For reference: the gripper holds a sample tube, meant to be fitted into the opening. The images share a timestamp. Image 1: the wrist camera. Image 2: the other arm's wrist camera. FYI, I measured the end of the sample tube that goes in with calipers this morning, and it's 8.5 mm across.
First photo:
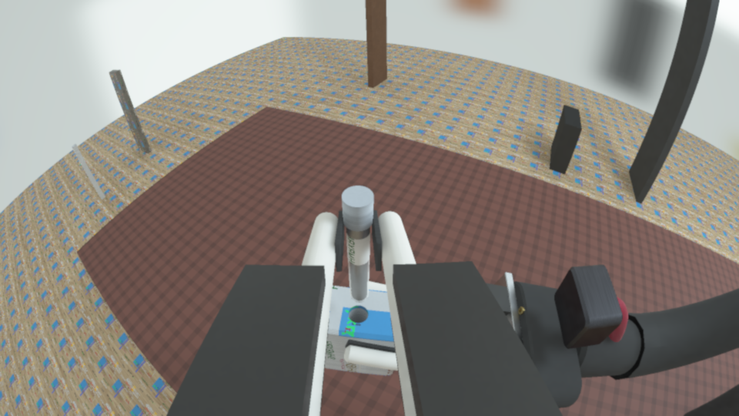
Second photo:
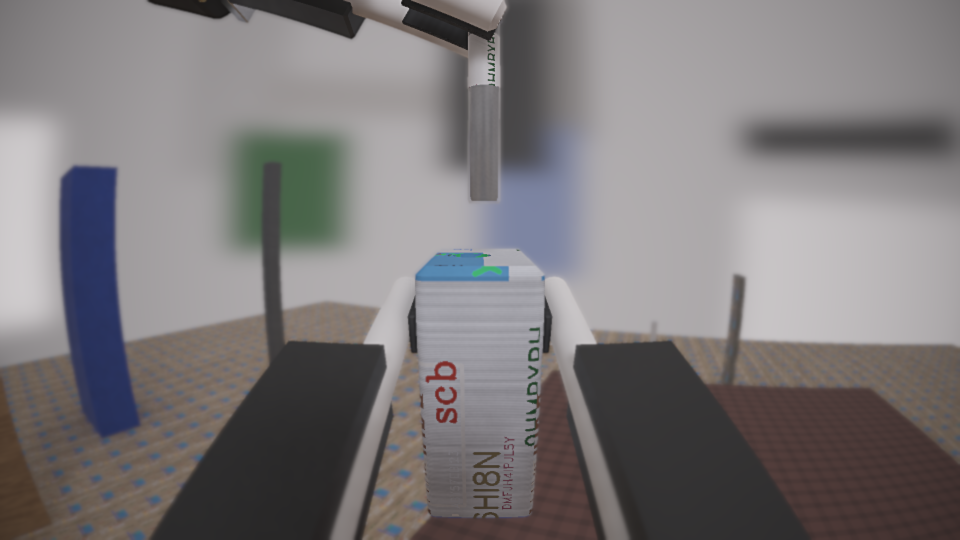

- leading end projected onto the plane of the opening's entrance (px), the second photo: (484, 255)
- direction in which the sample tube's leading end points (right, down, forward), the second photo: [0.00, 0.99, 0.14]
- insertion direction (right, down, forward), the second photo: [0.00, 0.99, 0.14]
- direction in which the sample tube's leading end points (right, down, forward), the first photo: [-0.02, 0.72, 0.70]
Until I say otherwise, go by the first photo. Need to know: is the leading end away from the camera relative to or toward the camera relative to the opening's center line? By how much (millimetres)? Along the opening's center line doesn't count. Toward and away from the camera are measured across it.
away, 3 mm
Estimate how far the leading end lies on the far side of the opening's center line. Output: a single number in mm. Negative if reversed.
3
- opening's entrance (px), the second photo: (471, 255)
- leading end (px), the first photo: (359, 295)
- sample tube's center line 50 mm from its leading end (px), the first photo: (358, 222)
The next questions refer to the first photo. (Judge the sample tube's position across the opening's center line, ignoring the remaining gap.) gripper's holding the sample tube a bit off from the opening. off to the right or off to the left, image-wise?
to the right
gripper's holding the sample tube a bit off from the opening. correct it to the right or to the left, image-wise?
to the left
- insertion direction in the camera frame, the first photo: [-0.02, 0.72, 0.70]
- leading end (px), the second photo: (484, 203)
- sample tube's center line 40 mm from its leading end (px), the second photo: (484, 57)
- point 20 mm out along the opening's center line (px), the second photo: (471, 178)
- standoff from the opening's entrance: 13 mm
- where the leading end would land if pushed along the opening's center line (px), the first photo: (359, 308)
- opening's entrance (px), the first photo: (358, 314)
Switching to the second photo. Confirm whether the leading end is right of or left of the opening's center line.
right
